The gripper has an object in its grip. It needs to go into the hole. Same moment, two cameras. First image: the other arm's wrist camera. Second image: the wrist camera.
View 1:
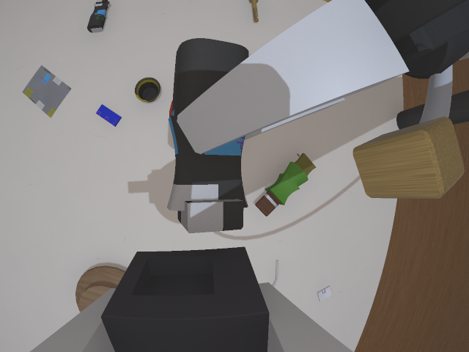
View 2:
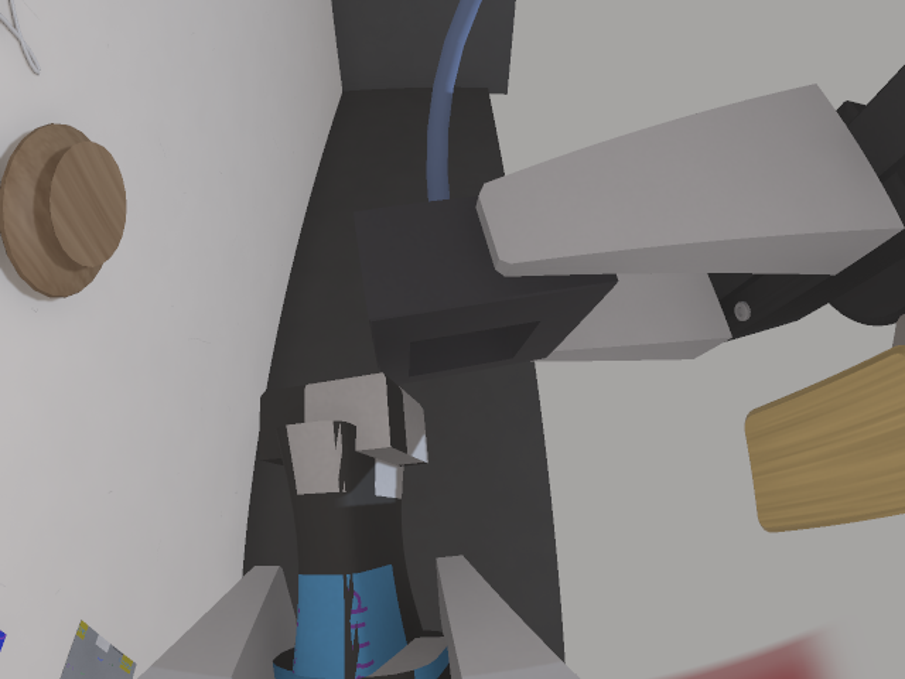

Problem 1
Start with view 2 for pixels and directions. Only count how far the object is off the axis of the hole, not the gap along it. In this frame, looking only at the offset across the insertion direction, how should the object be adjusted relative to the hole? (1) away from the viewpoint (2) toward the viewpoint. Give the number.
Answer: 1
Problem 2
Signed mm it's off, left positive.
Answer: 20.2 mm
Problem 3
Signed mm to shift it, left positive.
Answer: -20.2 mm
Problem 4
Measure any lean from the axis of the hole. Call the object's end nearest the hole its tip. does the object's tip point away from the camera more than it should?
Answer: yes
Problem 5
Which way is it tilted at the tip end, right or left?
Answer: right
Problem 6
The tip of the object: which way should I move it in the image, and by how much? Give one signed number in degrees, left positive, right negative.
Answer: 6°
